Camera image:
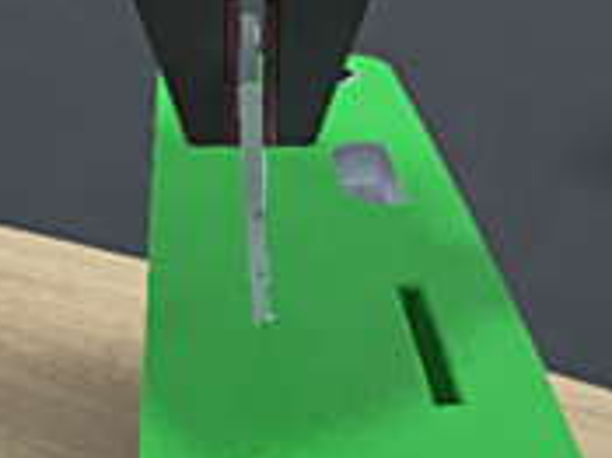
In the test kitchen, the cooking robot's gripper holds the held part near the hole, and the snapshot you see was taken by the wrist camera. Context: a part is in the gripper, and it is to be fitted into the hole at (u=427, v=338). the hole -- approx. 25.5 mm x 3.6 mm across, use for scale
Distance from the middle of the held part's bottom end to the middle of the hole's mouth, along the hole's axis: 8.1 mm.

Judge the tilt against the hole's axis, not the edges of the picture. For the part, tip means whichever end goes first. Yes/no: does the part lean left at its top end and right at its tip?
yes
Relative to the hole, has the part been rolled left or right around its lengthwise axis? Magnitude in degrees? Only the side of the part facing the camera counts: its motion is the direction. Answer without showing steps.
Left, 4°
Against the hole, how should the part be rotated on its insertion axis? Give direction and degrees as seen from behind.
Anticlockwise 4°
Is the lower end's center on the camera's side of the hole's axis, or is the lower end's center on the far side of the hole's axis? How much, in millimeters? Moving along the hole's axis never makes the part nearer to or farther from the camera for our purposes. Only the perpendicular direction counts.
Far side, 1.8 mm
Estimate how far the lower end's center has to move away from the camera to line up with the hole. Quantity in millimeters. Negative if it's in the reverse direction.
-1.8
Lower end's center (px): [261, 268]
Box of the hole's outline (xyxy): [397, 284, 462, 403]
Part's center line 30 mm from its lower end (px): [249, 61]
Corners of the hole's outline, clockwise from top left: [397, 285], [420, 284], [462, 401], [436, 403]
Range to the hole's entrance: 11.9 cm
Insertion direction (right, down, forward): [0.00, 0.71, 0.71]
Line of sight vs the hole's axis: 51°
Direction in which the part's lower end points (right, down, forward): [0.05, 0.70, 0.71]
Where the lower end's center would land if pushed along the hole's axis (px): [260, 314]
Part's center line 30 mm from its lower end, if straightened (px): [262, 60]
